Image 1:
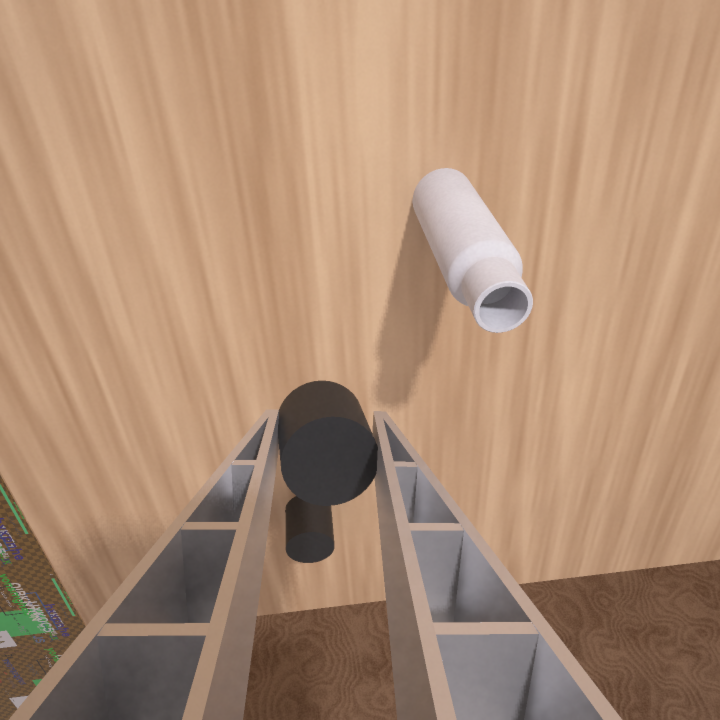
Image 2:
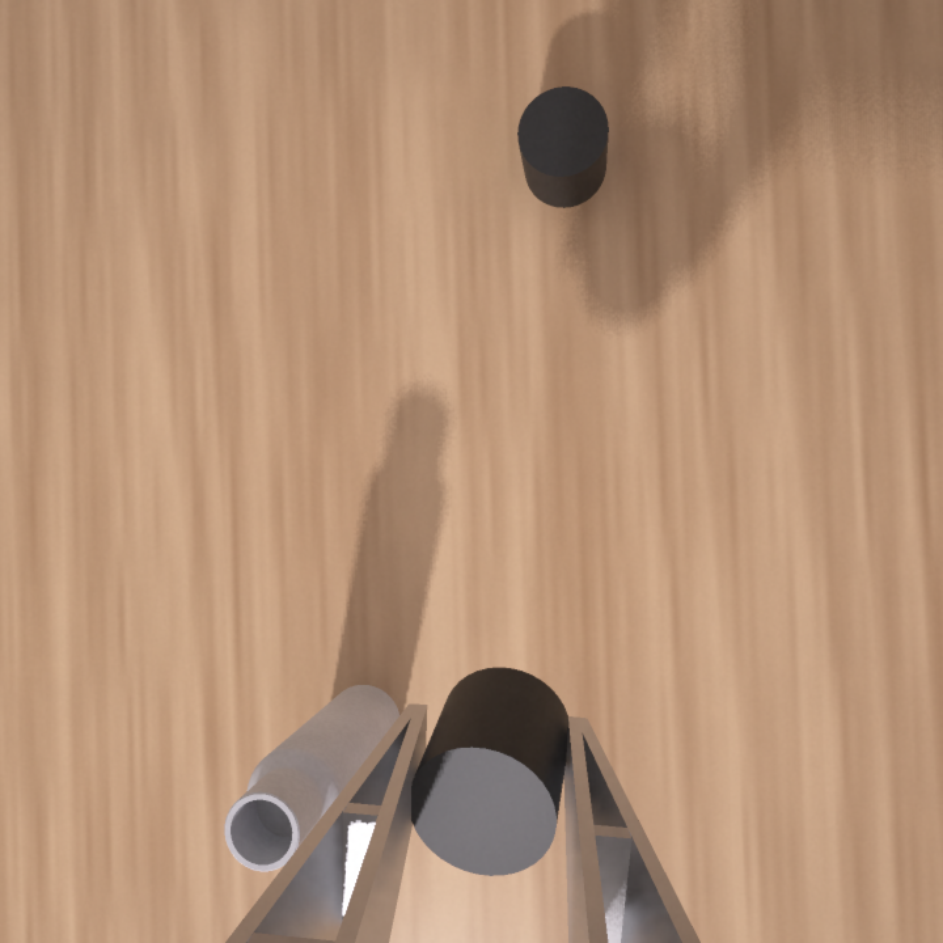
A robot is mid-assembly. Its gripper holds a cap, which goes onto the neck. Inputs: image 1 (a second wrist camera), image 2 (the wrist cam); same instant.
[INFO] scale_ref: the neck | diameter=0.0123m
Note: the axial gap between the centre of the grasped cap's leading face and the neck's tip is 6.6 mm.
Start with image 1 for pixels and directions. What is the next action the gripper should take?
Swing the cap's back end 8° left and 16° away from the camera, pivoting on its leading end. Move the cap 42.6 mm right and 10.0 mm toward the camera. Then slide it straight on.
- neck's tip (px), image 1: [503, 308]
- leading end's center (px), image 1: [320, 420]
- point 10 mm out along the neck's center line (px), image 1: [518, 335]
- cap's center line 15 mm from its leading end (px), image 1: [328, 452]
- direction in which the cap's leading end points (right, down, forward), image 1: [-0.16, -0.32, 0.93]
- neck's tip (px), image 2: [261, 832]
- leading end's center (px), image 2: [506, 723]
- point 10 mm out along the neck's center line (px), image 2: [233, 861]
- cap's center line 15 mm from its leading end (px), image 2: [486, 792]
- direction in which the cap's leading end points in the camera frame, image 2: [0.20, -0.28, 0.94]
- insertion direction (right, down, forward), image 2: [0.14, 0.02, 0.99]
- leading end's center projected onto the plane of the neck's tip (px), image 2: [510, 710]
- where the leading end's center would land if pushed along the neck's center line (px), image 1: [318, 400]
